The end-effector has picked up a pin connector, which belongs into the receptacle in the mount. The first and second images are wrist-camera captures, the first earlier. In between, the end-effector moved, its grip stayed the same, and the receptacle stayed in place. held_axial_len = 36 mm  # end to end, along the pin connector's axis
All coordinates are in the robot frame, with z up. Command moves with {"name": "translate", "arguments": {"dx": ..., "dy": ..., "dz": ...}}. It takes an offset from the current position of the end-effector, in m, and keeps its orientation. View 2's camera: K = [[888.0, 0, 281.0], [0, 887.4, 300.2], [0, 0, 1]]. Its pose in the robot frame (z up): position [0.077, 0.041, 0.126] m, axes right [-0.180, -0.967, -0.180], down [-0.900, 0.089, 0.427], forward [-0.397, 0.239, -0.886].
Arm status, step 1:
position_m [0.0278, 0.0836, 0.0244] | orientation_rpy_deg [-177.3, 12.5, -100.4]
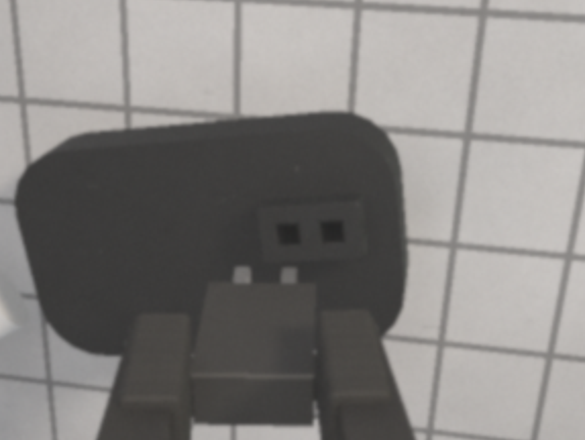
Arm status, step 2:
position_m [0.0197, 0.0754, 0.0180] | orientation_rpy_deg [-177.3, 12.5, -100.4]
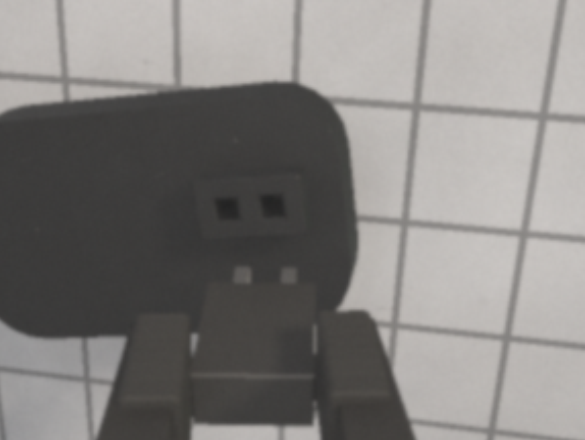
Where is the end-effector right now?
[0.0197, 0.0754, 0.0180]

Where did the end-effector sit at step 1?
[0.0278, 0.0836, 0.0244]

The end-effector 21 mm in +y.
{"name": "translate", "arguments": {"dx": 0.0000, "dy": 0.0210, "dz": 0.0000}}

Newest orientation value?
[-177.3, 12.5, -100.4]
